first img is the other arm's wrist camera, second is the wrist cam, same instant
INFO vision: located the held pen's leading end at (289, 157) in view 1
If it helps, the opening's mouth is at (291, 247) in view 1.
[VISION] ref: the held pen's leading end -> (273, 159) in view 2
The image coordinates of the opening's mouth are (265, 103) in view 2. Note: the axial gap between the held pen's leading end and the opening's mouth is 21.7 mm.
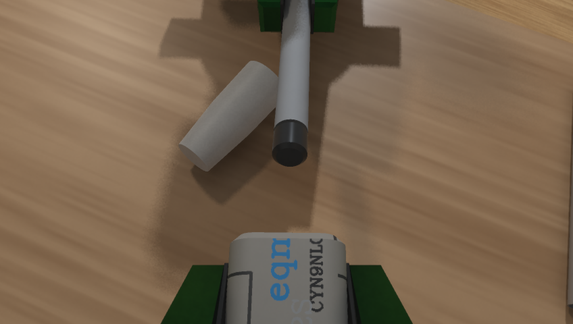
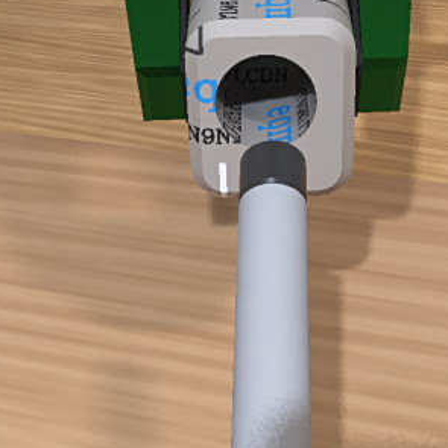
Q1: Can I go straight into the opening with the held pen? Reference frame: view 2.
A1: No. Swing the held pen's tail end 16° closer to the camera, pivoting on its leading end. Then slide it straight in.
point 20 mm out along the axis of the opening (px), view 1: (292, 166)
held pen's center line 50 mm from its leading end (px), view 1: (295, 36)
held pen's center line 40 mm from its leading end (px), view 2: (271, 414)
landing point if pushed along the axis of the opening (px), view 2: (270, 92)
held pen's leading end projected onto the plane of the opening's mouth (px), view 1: (288, 245)
